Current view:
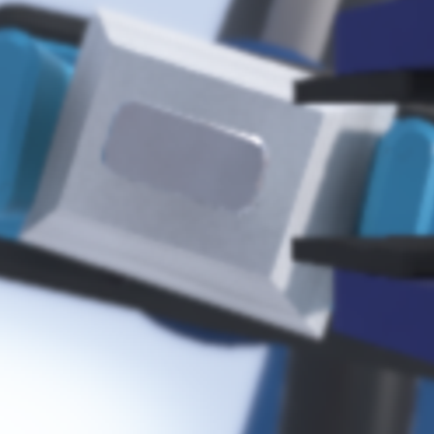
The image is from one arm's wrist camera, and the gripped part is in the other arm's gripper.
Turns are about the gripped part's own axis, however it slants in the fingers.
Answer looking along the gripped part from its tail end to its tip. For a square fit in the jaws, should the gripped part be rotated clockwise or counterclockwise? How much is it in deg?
Clockwise, 5.4°
